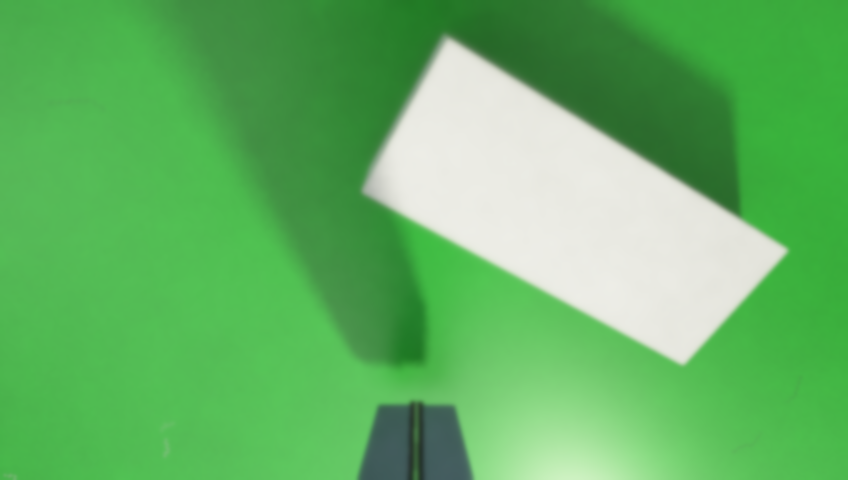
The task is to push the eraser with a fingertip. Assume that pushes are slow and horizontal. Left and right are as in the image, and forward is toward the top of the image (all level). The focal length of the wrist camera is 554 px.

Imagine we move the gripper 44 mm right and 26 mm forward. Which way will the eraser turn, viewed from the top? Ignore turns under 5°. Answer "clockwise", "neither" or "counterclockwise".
counterclockwise
